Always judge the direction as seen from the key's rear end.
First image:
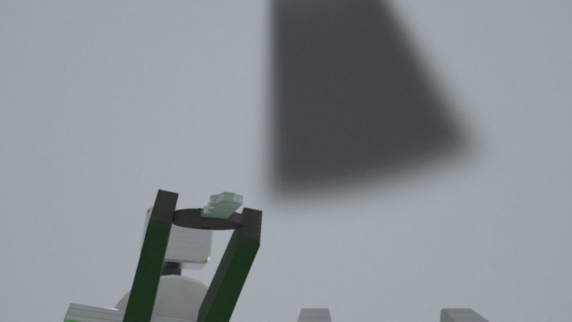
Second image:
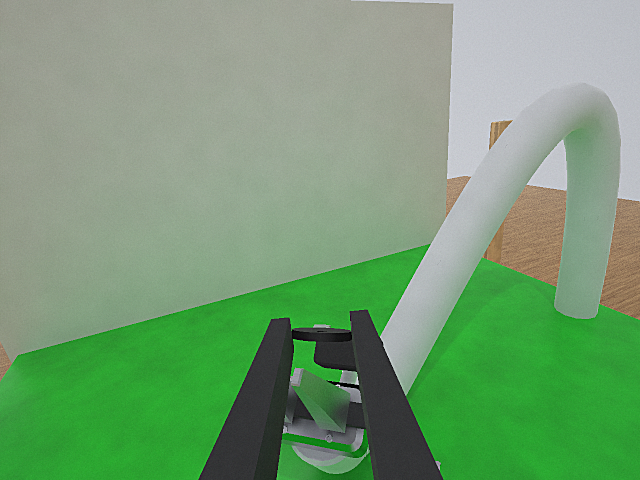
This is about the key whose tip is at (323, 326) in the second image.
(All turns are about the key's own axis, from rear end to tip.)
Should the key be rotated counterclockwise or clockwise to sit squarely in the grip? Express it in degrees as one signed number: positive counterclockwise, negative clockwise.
8
